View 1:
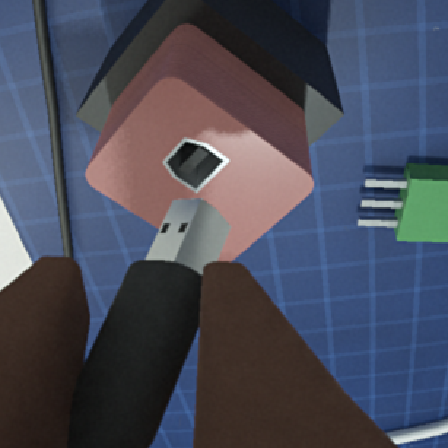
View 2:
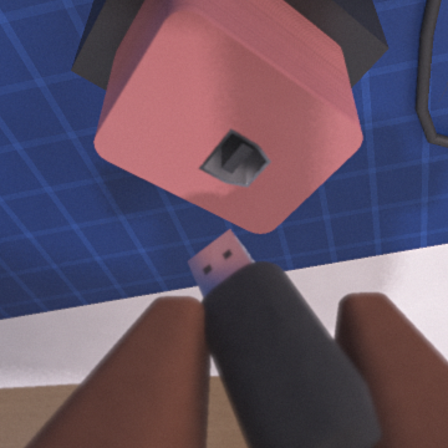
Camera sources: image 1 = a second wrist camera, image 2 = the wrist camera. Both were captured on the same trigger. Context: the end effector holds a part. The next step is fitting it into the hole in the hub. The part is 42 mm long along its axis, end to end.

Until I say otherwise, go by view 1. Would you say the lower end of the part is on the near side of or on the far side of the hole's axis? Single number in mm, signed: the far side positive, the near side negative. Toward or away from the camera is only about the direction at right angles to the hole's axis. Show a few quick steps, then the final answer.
View 1: tip at (199, 212), hole at (193, 163)
View 2: tip at (222, 260), hole at (237, 162)
Let g be the gap along the axis, d the offset away from view 1's camera, and s the offset to the right in view 1
s ≈ 2.3 mm
In view 1 it looks 7.4 mm out along the axis: 0.56 g + 0.83 d - 0.01 s = 7.4
In view 2 it looks 14.7 mm out along the axis: 0.62 g - 0.78 d - 0.05 s = 14.7
Solving: g = 19.0 mm, d = -3.9 mm
Answer: -3.9
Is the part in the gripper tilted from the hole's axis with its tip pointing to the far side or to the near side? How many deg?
21° to the near side
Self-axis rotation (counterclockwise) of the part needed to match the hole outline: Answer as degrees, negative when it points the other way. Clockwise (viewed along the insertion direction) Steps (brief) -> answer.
Across its tip, its midline runs from (180, 213) to (220, 211)
Matched to the hole, that would run from (187, 219) to (213, 205)
So it's rolled about 24° clockwise
Answer: 24
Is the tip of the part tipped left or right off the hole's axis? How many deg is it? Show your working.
Tip at (199, 212)
30 mm back along its center line: (124, 387)
If it were straight, that would be at (181, 366)
The difference has a component of 57.0 px left
At about 7.75 px/mm, that's 57.0 / 7.75 = 7.4 mm
Its rear end leans asin(7.4 / 30) = 14° that way, so its tip points right
Answer: 14° right
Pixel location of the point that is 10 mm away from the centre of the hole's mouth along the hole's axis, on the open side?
(188, 195)
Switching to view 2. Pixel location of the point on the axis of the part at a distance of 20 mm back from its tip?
(262, 333)
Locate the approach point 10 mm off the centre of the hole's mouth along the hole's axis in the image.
(237, 202)
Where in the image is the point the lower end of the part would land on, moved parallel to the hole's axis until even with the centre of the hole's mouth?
(223, 179)
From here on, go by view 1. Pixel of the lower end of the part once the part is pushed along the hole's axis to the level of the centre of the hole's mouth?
(207, 147)
